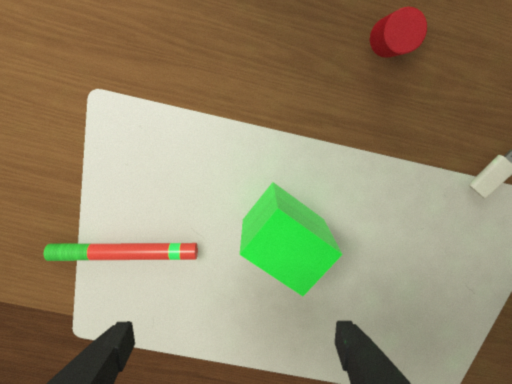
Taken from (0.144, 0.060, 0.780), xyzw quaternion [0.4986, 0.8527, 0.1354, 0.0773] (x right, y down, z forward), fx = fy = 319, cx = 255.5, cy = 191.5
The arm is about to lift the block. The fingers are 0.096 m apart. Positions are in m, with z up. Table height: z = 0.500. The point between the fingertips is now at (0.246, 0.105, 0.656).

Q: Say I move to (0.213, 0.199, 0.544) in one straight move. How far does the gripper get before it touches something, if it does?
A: About 0.118 m

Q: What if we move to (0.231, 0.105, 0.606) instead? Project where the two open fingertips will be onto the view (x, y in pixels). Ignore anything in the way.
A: (172, 256) and (329, 255)

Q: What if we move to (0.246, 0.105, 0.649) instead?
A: (138, 323) and (332, 322)

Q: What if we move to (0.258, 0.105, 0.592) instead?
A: (160, 278) and (302, 277)

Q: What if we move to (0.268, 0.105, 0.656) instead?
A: (117, 363) and (310, 363)
